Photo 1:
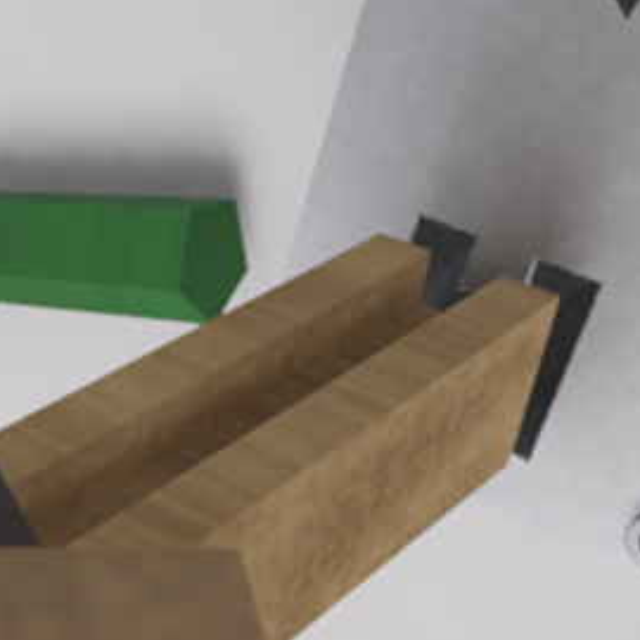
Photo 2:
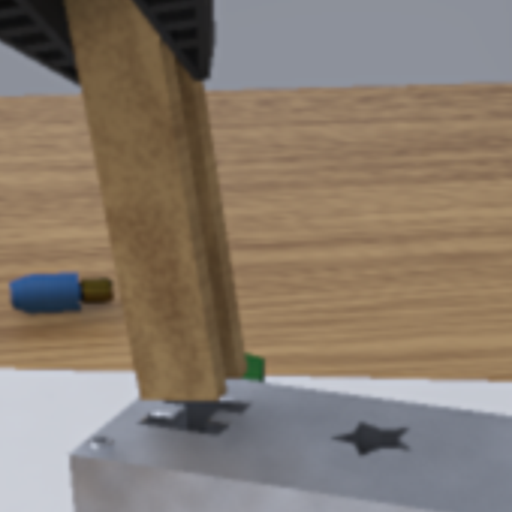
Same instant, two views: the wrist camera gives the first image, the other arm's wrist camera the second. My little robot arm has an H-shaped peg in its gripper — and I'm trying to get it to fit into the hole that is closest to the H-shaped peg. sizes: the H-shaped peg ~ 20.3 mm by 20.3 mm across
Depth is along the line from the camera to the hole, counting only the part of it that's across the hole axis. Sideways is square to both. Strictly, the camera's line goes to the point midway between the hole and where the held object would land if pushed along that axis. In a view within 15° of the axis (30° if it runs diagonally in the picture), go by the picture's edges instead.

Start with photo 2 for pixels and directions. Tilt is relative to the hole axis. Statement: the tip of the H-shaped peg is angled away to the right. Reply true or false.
true

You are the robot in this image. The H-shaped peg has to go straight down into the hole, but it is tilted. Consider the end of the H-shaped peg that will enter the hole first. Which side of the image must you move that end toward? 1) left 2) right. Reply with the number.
1

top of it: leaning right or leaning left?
left

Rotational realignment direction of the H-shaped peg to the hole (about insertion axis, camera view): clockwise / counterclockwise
clockwise

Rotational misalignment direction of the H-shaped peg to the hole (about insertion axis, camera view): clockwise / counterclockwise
counterclockwise

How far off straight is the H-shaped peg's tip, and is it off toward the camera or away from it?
3°, toward the camera

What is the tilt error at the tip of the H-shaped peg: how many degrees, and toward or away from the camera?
3° toward the camera

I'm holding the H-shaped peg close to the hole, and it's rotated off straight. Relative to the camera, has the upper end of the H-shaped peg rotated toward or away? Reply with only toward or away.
away
